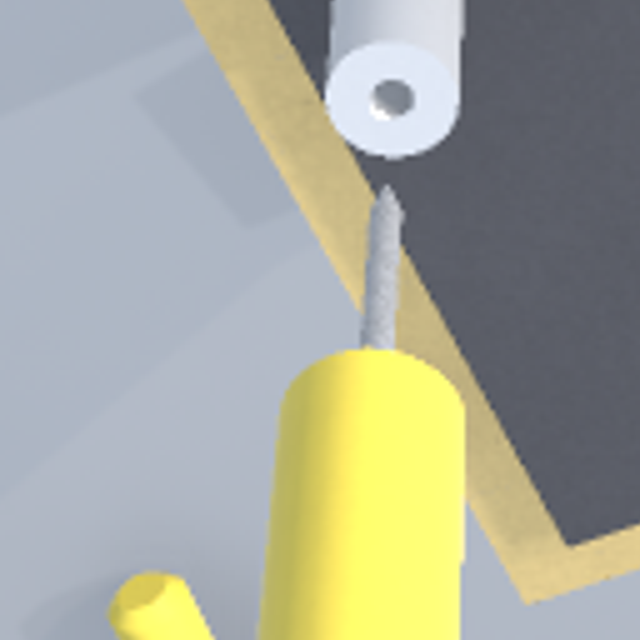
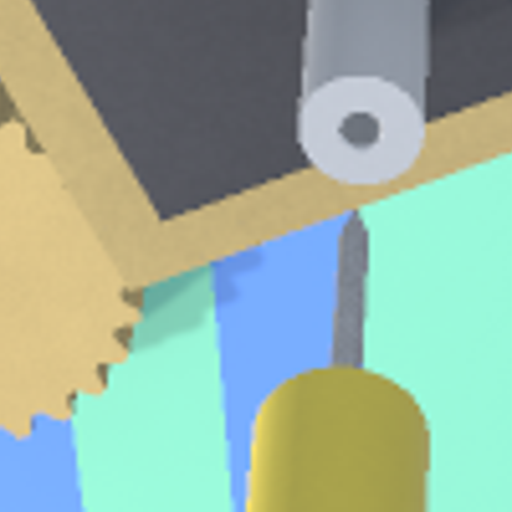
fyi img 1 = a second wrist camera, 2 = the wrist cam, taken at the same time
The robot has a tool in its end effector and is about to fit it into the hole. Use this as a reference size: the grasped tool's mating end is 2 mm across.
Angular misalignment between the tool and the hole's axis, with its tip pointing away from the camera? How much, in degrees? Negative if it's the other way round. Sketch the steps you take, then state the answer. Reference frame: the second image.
If it were straight, the tool would be seen about 34° from end-on
It's seen about 34° from end-on
Its rear end leans 34 - 34 = 0°
Answer: 0

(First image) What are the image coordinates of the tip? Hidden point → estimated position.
x=387, y=185

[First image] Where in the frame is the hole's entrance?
x=392, y=100

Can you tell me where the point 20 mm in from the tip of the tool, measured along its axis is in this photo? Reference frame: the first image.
x=375, y=379

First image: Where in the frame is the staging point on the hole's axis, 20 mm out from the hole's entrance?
x=380, y=283

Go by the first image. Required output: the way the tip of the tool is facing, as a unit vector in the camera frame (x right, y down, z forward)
[0.00, -0.71, 0.70]

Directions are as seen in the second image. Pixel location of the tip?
x=355, y=210

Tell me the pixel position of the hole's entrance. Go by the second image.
x=361, y=131

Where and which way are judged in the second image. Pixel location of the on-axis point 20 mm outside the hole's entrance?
x=350, y=302

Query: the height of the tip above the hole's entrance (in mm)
9.6

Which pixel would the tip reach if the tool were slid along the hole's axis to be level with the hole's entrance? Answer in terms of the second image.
x=360, y=130

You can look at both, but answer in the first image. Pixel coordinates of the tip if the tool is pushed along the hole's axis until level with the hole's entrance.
x=392, y=100

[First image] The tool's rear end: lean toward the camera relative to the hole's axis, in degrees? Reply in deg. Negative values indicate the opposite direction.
0

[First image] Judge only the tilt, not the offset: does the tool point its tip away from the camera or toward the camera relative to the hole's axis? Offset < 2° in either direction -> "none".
none
